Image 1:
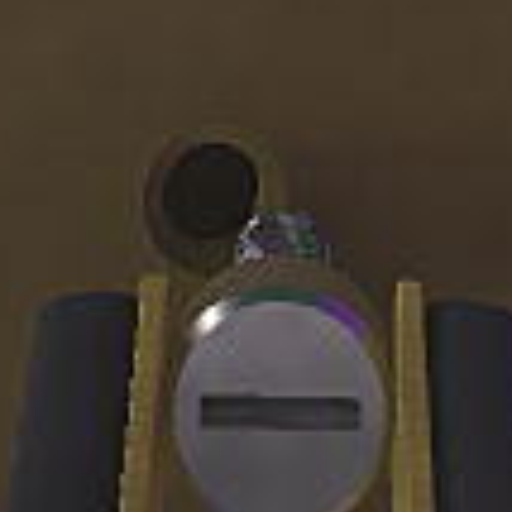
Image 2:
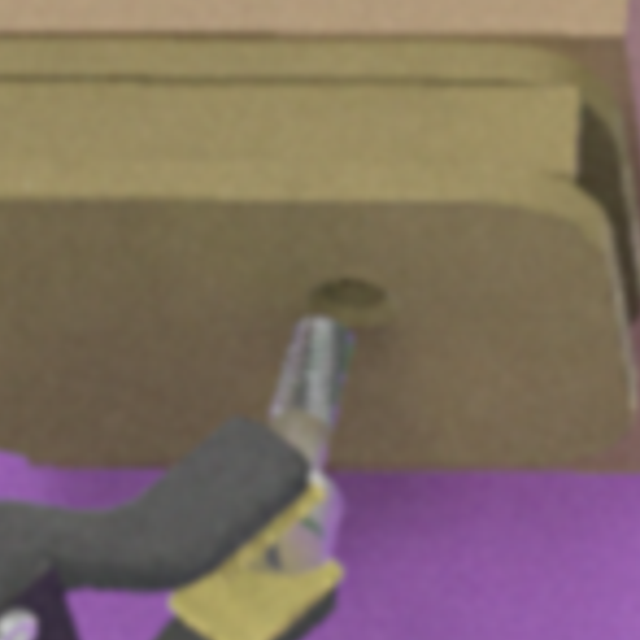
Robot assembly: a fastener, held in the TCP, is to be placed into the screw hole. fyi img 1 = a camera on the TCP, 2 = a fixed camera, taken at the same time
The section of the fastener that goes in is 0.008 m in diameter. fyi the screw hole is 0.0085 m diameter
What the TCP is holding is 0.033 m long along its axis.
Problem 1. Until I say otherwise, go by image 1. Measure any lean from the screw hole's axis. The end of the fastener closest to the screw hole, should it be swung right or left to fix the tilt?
It should be swung left.
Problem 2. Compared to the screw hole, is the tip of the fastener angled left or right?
Right.
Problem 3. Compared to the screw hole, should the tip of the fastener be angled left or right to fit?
Left.
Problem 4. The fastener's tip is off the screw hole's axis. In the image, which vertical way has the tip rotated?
Up
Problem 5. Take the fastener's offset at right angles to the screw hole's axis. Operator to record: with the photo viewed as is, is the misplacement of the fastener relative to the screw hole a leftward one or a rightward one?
Rightward
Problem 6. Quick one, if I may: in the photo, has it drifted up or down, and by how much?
Down, 4.3 mm
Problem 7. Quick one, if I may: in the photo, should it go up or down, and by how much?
Up, 4.3 mm
